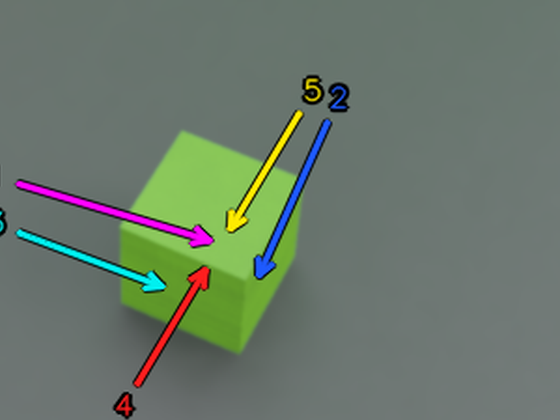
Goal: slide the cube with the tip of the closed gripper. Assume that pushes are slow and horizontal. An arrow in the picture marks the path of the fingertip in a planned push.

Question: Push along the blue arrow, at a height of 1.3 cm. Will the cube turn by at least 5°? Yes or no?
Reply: Yes
